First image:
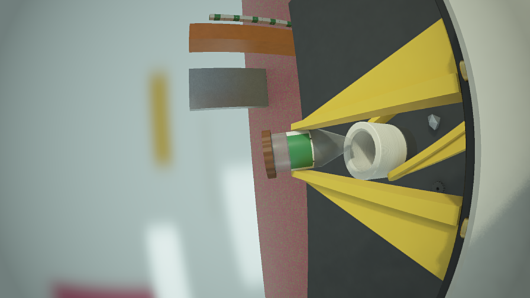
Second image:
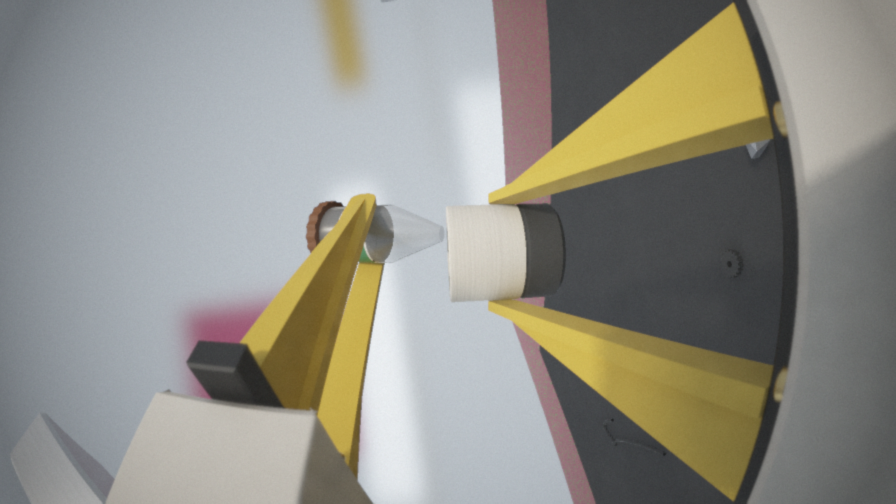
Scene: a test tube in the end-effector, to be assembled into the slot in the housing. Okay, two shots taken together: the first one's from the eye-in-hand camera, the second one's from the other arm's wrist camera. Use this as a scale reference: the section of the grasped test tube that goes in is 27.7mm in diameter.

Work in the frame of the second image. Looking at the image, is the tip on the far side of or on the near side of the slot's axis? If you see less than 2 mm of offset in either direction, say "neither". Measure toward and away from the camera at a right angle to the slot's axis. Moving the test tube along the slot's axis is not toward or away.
far side

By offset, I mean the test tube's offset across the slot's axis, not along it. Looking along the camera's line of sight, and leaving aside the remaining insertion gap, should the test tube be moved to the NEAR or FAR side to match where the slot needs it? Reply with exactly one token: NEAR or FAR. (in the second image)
NEAR

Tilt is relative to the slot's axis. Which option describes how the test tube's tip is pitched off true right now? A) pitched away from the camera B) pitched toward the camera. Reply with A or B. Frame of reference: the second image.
B

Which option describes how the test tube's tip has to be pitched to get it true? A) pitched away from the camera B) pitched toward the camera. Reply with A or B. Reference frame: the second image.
A

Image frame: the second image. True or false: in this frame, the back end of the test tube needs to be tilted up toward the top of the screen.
False
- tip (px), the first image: (351, 142)
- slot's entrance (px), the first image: (360, 150)
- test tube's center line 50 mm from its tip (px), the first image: (284, 152)
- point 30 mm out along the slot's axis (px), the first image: (325, 151)
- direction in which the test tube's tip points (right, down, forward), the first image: [0.99, -0.14, -0.07]
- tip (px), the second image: (441, 233)
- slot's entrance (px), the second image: (448, 254)
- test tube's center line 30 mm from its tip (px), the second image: (382, 233)
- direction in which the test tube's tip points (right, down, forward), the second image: [0.94, 0.02, -0.33]
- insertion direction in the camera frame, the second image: [1.00, -0.04, 0.02]
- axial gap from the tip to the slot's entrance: 0.2 cm
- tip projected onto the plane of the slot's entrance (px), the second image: (447, 233)
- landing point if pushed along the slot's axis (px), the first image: (353, 142)

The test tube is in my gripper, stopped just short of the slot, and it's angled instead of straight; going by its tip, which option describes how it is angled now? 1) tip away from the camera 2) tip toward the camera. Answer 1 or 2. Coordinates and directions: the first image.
2

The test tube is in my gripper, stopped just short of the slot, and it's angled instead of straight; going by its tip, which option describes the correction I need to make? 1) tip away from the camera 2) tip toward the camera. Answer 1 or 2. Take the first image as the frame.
1
